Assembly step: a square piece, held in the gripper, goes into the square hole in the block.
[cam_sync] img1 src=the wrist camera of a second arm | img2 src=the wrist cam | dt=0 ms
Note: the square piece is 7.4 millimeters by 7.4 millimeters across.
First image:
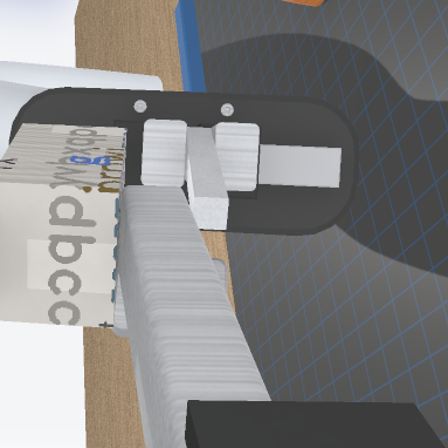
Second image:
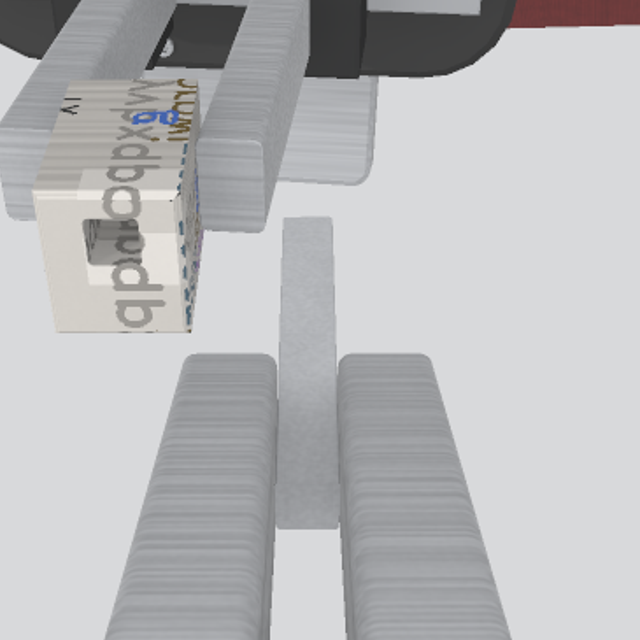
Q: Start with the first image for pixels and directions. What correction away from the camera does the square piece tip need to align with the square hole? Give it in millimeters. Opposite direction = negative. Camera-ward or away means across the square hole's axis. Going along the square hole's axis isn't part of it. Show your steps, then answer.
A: Tip at (210, 213), square hole at (74, 202)
Gap along the axis ≈ 0.4 mm
Pushed straight in, it lands at (210, 214)
Its miss has a component of 5.7 px away from the camera
Scale that way ≈ 4.3 px/mm
Offset = 5.7 / 4.3 = 1.3 mm
So: -1.3
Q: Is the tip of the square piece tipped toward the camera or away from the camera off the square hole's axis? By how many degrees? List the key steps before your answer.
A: Tip at (210, 213)
50 mm back along its center line: (198, 147)
If it were straight, that would be at (198, 148)
The difference has a component of 0.9 px toward the camera
At about 3.51 px/mm, that's 0.9 / 3.51 = 0.3 mm
Its rear end leans asin(0.3 / 50) = 0° that way
So: 0°
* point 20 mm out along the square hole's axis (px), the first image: (82, 174)
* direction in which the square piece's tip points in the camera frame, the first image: [-0.10, 0.35, -0.93]
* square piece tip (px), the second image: (307, 238)
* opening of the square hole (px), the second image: (112, 243)
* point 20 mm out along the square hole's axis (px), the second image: (94, 319)
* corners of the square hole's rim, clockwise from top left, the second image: (82, 219), (137, 219), (142, 266), (88, 266)
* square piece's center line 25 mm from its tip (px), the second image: (307, 336)
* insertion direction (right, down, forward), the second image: [0.00, -0.64, 0.77]
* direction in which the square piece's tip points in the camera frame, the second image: [0.00, -0.64, 0.77]
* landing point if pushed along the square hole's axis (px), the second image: (307, 236)
